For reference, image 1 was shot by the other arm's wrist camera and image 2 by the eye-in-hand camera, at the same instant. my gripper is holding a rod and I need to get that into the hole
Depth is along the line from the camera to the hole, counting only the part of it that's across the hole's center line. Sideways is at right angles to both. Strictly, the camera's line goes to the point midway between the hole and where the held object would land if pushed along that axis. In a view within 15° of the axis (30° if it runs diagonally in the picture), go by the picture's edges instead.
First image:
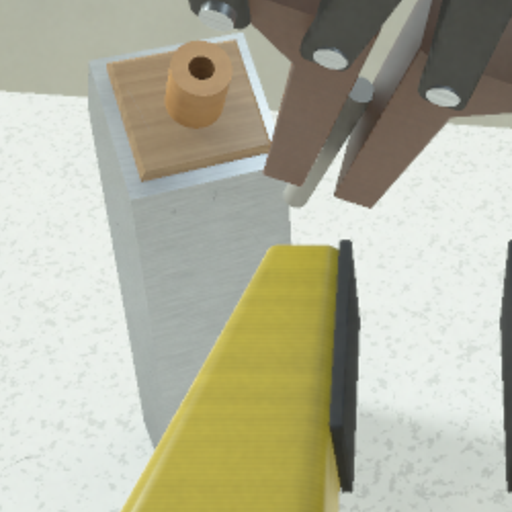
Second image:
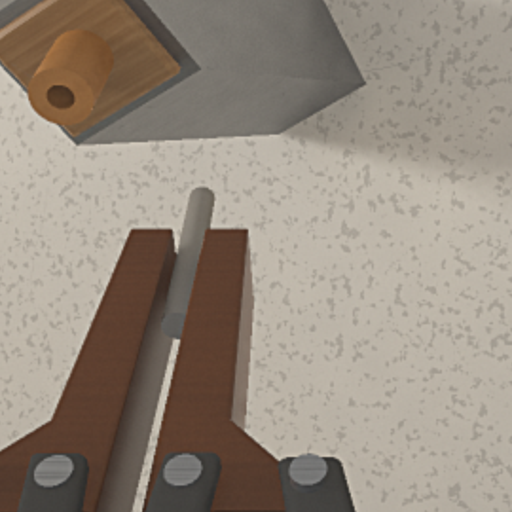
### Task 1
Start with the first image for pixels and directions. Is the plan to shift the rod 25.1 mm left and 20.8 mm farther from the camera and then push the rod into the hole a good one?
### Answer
No. Swing the rod's tail end 3 degrees left and 7 degrees closer to the camera, pivoting on its tip. Then make that move, and slide it straight in.
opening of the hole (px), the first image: (201, 67)
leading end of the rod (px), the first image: (295, 196)
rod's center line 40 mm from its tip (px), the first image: (358, 91)
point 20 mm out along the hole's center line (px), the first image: (212, 18)
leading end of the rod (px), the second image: (202, 197)
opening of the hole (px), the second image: (60, 97)
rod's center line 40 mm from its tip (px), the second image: (177, 322)
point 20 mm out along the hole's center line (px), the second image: (27, 156)
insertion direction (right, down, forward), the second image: [0.00, -0.49, 0.87]
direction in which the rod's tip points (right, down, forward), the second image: [-0.06, -0.39, 0.92]
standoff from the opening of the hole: 2.4 mm
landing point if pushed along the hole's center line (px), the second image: (204, 190)
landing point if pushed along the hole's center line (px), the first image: (293, 200)

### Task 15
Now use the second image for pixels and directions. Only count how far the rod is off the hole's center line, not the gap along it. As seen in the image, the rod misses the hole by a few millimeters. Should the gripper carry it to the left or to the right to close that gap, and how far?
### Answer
To the left, 31.2 mm

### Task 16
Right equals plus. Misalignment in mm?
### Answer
31.2 mm
